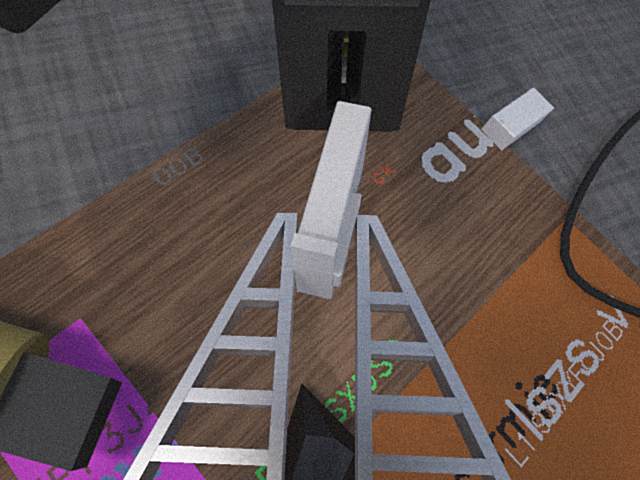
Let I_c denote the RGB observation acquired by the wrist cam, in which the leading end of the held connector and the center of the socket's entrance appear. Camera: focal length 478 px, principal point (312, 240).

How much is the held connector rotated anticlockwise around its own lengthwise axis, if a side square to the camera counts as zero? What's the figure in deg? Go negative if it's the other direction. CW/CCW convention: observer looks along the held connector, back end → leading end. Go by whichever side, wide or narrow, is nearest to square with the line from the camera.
+6
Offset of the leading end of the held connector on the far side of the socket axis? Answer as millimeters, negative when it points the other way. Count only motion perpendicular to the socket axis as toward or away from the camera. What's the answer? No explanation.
+7
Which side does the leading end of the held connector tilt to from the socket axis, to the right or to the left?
Right
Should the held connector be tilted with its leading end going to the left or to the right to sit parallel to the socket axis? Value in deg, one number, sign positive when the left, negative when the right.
+12
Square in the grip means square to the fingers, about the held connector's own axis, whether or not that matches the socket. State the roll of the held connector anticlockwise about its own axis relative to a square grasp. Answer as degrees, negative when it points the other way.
0
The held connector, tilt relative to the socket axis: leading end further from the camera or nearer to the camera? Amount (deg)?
0°
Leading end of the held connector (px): (351, 137)
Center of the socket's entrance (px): (344, 75)
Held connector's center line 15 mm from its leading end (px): (330, 213)
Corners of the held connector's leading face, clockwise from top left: (337, 99), (372, 106), (362, 169), (334, 163)
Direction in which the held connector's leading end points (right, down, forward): [0.25, -0.89, 0.39]
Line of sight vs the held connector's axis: 54°
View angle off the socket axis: 46°
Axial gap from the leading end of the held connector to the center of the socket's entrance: 7 mm
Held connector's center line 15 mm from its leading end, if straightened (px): (351, 215)
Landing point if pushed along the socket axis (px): (351, 103)
